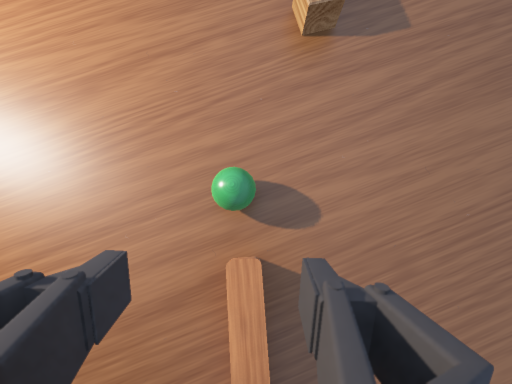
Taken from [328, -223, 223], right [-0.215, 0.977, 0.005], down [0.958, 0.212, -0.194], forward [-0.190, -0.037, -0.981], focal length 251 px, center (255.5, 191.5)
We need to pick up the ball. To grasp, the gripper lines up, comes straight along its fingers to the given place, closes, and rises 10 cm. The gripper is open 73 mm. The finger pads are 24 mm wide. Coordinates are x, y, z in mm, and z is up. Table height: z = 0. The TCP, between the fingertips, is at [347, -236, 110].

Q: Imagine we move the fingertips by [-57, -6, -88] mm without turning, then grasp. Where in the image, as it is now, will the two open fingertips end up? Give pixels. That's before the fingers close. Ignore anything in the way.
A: [197, 188] and [286, 191]

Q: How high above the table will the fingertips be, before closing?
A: 23 mm

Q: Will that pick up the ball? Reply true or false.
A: true
